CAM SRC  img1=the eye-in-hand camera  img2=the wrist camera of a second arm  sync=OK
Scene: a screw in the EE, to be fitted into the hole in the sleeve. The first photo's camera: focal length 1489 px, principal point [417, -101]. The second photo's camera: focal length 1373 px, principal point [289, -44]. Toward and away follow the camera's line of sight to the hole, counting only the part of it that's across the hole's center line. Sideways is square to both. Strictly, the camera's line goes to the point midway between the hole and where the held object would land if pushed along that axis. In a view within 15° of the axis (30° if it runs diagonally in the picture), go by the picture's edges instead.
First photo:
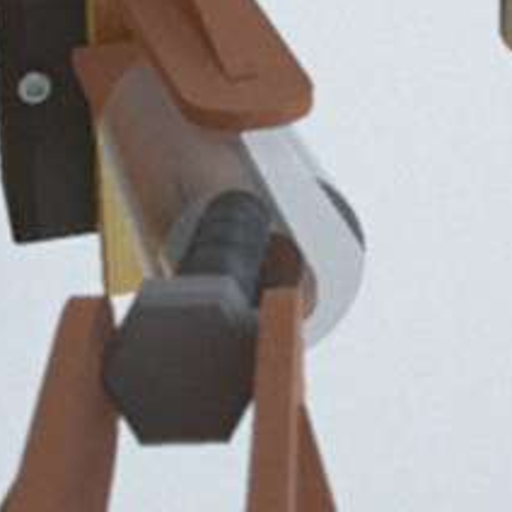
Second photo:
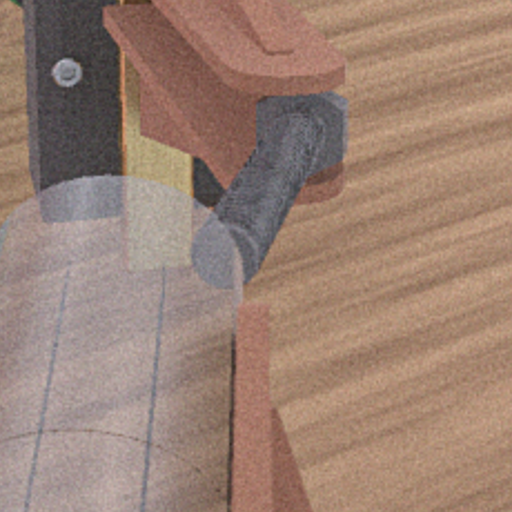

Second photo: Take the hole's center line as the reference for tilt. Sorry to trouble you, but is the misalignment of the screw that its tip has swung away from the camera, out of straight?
No

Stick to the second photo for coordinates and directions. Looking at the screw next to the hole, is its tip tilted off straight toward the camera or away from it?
Its tip is tilted off toward the camera.

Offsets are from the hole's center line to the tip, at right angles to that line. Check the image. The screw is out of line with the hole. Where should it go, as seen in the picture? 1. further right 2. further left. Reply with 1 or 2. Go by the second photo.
2

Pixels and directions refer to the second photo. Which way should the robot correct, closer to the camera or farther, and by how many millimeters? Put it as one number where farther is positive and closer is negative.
-2.5 mm

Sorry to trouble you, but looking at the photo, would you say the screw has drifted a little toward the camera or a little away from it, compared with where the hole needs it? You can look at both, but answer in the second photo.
away

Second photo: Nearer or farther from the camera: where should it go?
nearer

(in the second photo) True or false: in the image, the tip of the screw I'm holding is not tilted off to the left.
False

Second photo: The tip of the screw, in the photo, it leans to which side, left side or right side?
left
